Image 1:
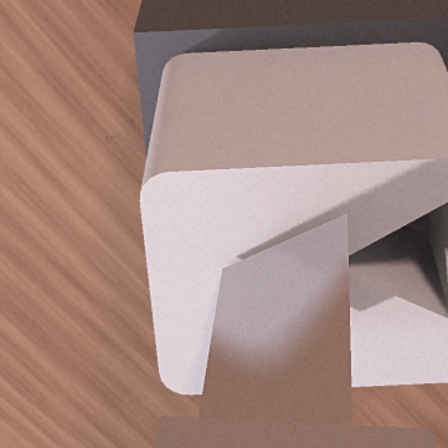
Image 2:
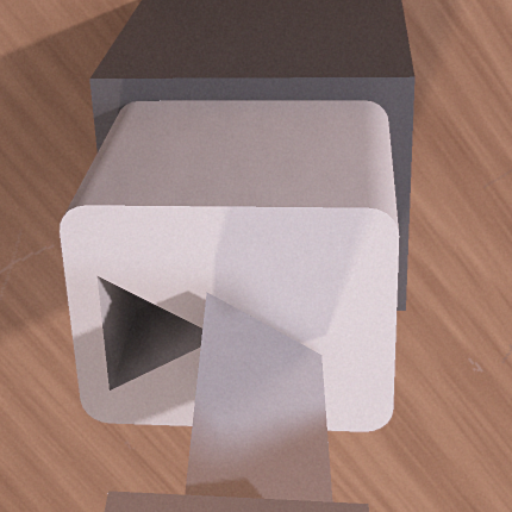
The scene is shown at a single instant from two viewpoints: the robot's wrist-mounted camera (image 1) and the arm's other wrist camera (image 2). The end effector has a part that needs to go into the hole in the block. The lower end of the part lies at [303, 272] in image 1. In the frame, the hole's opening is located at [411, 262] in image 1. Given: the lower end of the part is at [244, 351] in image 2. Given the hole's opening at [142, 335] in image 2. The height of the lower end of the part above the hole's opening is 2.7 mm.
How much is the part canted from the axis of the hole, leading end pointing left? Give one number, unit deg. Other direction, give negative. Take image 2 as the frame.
4

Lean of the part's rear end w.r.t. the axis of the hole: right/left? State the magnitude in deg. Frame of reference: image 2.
4° right

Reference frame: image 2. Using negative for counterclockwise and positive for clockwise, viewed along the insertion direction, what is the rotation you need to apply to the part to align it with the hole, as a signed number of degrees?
-4°
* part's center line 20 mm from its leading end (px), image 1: [300, 347]
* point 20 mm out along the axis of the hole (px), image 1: [428, 335]
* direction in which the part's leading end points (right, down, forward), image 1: [0.04, -0.44, 0.90]
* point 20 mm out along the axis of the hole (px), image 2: [120, 404]
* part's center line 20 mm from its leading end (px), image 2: [241, 423]
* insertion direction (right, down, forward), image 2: [0.11, -0.44, 0.89]
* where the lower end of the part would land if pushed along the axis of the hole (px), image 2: [245, 342]
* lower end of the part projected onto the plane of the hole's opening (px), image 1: [302, 263]

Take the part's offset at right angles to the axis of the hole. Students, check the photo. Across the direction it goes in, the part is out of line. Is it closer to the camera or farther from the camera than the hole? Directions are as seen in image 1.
Closer
